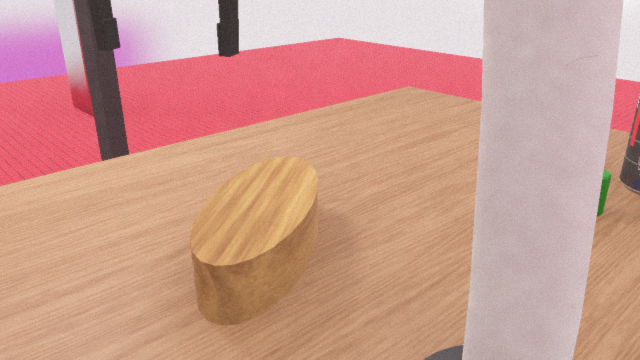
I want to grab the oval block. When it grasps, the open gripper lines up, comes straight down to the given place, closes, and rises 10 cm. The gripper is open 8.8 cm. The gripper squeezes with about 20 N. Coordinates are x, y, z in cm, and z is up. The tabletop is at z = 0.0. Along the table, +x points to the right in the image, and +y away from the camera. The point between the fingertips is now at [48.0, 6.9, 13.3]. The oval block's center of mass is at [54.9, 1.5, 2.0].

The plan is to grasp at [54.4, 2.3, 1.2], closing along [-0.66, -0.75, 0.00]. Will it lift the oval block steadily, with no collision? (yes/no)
no
